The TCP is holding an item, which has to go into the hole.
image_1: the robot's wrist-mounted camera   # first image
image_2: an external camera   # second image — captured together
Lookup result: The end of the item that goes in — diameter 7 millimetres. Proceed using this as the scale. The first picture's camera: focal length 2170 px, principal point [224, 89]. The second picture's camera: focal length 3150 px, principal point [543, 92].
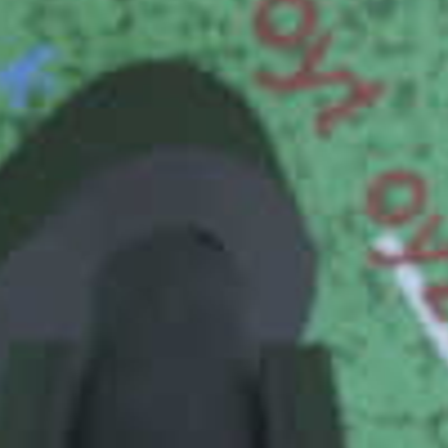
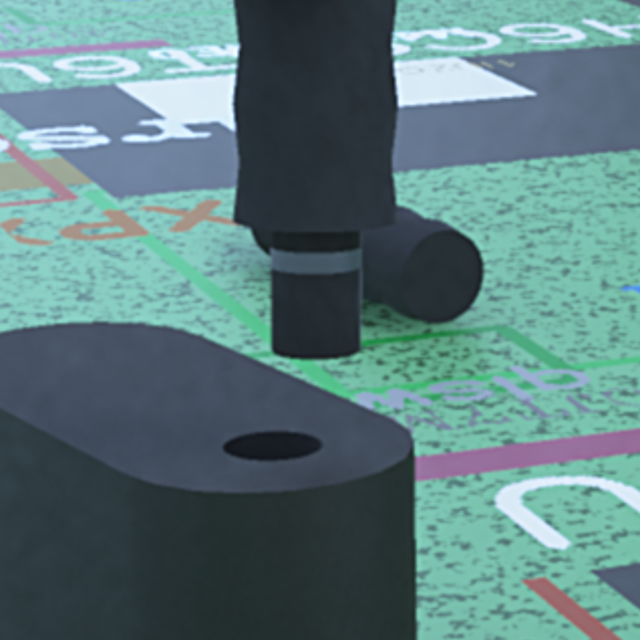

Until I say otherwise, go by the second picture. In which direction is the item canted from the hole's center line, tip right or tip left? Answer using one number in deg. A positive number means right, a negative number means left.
-1
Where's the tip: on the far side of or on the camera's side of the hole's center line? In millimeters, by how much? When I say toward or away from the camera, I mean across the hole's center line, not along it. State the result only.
Far side, 1.0 mm
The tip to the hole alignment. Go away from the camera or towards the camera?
Towards
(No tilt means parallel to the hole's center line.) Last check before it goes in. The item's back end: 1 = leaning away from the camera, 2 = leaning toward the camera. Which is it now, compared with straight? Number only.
1
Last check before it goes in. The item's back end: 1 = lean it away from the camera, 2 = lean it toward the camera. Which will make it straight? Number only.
2
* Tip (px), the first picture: [169, 264]
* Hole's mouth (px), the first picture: [184, 268]
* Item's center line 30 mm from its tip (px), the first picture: [167, 416]
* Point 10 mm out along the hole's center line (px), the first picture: [194, 311]
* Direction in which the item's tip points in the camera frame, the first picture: [-0.02, -0.27, 0.96]
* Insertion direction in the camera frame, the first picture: [-0.10, -0.27, 0.96]
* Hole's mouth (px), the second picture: [272, 445]
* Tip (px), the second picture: [315, 352]
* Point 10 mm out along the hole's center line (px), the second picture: [270, 320]
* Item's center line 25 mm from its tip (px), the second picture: [315, 30]
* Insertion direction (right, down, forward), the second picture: [0.00, 0.98, 0.19]
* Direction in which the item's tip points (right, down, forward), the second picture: [-0.01, 0.99, 0.11]
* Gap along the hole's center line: 7.1 mm
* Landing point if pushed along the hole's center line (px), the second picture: [317, 440]
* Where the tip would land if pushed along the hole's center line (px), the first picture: [162, 234]
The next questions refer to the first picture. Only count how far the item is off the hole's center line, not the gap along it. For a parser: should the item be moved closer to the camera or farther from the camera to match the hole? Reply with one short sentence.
It should be moved farther from the camera.
